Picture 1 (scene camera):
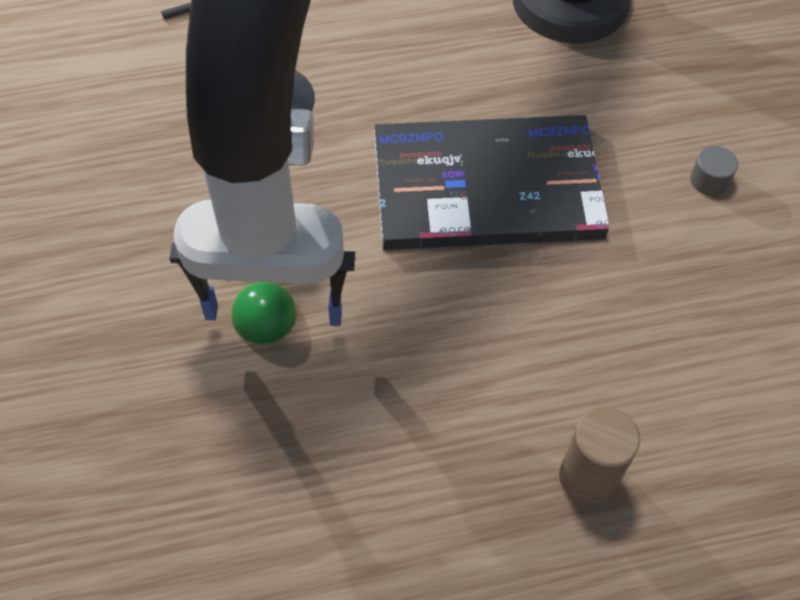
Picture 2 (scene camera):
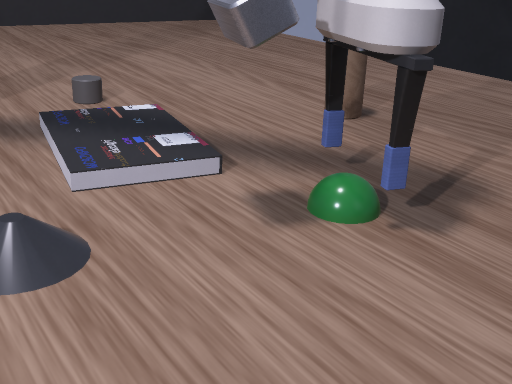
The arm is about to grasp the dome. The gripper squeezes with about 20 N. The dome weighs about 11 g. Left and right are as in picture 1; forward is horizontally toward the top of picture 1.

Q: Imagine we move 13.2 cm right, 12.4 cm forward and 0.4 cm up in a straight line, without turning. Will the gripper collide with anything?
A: No
